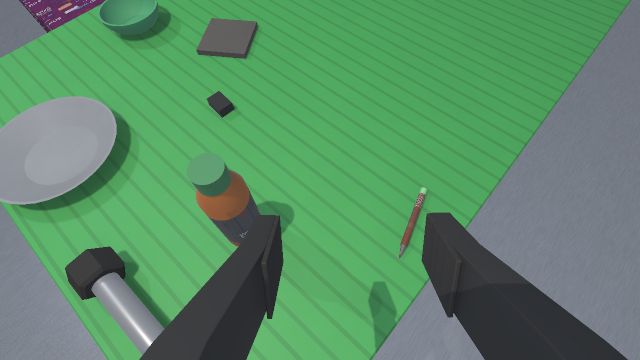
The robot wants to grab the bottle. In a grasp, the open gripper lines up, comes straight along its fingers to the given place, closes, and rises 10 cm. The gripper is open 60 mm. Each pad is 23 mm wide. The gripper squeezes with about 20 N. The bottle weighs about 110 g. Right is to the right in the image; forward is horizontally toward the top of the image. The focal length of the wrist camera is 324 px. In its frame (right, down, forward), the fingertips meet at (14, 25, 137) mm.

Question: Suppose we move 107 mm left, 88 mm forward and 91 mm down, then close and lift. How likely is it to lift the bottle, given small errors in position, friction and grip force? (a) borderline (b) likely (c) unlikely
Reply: b

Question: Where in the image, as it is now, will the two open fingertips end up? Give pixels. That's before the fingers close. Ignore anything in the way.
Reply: (171, 171) and (244, 170)

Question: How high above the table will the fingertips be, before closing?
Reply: 107 mm

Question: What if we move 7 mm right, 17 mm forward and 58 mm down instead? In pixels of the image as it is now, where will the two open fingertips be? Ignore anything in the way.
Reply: (307, 242) and (407, 240)

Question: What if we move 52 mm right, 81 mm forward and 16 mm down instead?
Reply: (381, 113) and (485, 111)
